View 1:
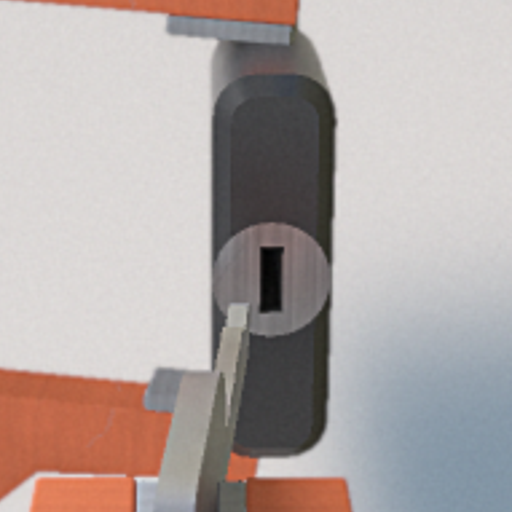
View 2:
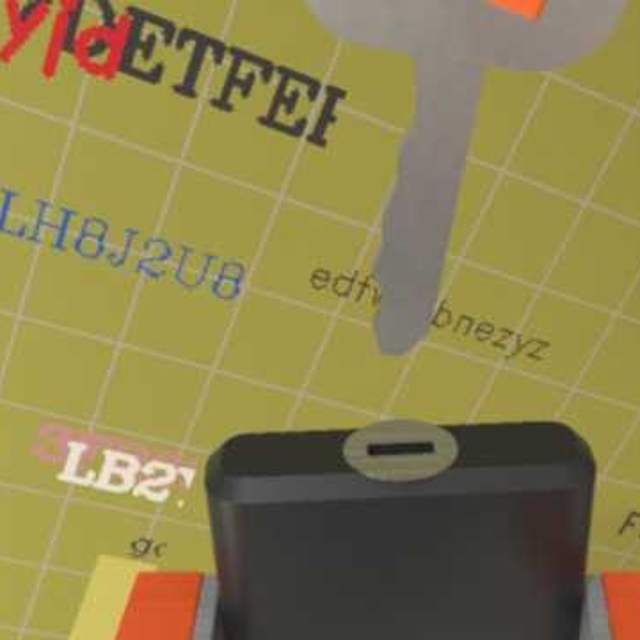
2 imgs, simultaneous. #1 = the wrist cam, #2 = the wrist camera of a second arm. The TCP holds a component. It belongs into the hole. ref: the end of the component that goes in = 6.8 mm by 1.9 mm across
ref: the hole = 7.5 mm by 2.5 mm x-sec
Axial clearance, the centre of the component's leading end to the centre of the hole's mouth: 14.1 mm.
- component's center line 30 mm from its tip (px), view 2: (445, 55)
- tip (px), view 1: (241, 312)
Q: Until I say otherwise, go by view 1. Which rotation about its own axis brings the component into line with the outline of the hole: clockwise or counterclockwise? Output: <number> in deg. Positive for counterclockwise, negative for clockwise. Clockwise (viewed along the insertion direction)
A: 0
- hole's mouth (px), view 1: (271, 280)
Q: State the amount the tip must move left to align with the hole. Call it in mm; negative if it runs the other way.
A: -3.5
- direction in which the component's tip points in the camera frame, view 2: [-0.17, 0.73, 0.66]
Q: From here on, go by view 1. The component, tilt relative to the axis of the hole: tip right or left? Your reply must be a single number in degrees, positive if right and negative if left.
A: 7
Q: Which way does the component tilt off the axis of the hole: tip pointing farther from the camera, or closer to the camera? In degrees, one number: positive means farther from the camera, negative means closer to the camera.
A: -9
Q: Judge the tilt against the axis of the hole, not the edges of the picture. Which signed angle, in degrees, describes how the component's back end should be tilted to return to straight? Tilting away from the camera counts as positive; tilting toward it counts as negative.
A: -9°
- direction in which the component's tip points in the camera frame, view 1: [0.10, -0.54, 0.84]
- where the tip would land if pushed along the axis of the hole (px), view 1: (238, 270)
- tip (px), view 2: (390, 350)
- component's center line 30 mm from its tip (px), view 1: (210, 476)
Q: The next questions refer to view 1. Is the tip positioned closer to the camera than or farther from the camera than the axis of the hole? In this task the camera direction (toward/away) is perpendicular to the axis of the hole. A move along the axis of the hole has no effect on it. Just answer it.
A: closer
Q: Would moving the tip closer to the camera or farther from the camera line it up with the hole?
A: farther
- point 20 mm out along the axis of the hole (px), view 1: (278, 342)
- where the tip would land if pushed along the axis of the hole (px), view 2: (392, 466)
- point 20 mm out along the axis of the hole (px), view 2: (398, 281)
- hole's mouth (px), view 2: (400, 449)
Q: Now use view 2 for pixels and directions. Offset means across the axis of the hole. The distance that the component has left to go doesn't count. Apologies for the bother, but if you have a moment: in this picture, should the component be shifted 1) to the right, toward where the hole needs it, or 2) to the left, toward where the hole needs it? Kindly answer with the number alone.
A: 1
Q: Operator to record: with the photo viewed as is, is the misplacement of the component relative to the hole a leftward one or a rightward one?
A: Leftward
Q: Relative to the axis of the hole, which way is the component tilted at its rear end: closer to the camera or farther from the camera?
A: closer
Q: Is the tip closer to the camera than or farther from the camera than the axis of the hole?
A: closer
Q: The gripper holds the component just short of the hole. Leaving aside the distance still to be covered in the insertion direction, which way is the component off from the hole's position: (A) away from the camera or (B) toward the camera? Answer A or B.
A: B
